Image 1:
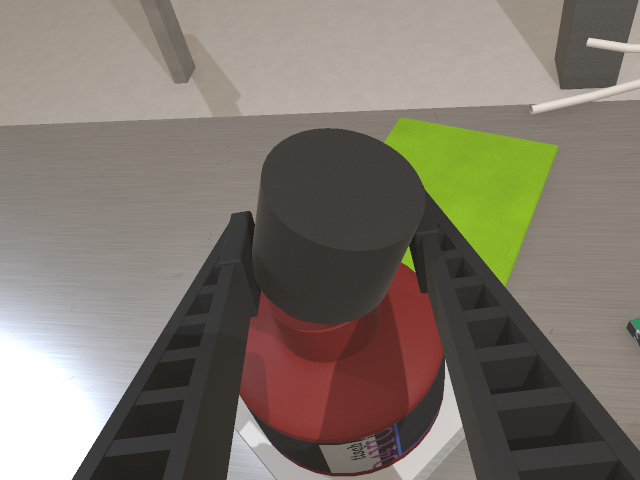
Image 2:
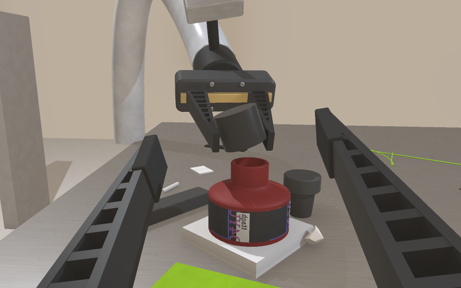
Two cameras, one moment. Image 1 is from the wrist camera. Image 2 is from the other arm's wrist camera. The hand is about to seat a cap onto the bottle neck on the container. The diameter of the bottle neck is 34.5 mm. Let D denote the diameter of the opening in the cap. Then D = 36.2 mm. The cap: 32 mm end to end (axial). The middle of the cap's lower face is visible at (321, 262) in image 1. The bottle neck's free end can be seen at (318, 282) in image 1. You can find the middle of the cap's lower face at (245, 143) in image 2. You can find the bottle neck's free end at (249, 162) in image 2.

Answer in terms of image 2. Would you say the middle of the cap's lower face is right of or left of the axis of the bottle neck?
left

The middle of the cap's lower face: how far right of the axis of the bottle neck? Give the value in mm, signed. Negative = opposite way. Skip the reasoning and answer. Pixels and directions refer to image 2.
-4.3

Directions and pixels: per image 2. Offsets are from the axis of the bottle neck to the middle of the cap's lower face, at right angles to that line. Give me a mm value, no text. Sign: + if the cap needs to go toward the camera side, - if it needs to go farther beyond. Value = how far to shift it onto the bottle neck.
4.2

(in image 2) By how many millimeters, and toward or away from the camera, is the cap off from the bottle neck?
4.2 mm away from the camera.

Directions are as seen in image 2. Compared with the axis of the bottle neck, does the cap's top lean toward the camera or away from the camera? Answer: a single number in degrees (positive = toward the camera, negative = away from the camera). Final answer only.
1

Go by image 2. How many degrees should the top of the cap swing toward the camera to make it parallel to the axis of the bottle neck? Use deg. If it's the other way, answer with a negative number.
-1

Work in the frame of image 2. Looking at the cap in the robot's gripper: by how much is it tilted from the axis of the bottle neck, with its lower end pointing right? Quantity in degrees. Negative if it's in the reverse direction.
19

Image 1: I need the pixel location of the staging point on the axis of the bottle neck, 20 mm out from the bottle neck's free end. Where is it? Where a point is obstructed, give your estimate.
(306, 241)

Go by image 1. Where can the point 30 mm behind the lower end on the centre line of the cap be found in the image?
(343, 189)

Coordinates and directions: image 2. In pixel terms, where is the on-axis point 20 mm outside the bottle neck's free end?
(250, 140)

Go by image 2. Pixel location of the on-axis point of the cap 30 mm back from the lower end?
(234, 112)

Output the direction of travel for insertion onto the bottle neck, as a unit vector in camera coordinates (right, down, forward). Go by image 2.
[-0.01, 0.97, 0.23]

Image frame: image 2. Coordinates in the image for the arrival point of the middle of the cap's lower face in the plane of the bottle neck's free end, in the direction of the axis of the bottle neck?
(245, 160)

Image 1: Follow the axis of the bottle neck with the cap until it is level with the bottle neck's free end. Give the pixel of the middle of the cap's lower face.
(330, 294)
